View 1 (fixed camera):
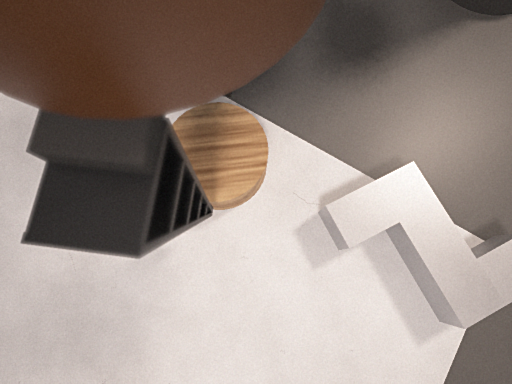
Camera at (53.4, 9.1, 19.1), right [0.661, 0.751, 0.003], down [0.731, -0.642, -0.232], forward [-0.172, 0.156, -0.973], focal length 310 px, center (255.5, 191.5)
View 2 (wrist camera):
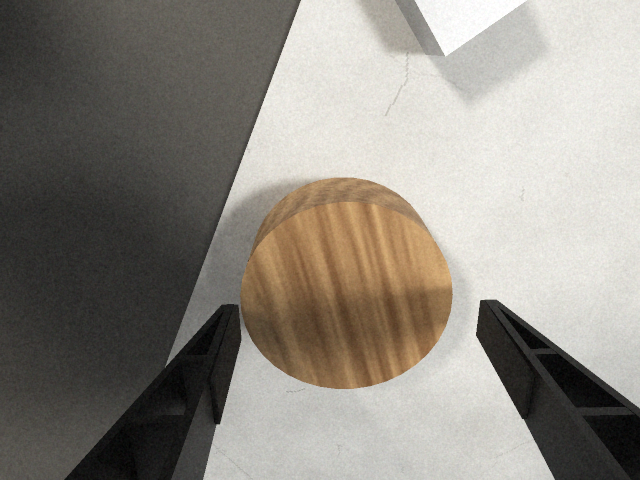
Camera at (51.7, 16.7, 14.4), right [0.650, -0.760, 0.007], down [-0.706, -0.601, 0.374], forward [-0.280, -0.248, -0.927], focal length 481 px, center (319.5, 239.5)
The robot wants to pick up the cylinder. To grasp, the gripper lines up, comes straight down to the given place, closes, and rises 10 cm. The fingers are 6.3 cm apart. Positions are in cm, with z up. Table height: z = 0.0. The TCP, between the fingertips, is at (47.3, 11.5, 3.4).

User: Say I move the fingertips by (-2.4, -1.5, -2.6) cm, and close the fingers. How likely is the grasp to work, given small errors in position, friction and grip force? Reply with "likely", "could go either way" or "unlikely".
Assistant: unlikely
